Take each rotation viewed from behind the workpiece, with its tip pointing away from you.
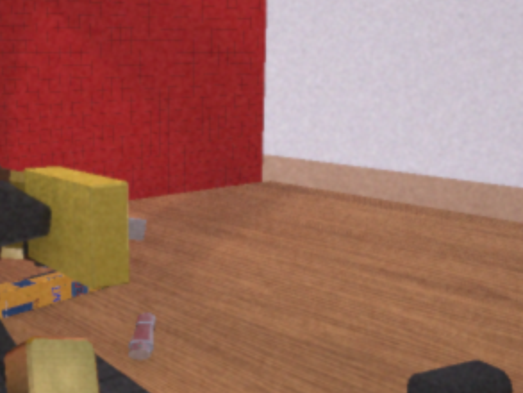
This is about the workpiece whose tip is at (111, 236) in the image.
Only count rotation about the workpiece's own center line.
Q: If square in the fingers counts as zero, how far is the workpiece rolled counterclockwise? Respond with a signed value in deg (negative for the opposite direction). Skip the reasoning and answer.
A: -13
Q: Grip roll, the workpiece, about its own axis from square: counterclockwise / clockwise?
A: Clockwise
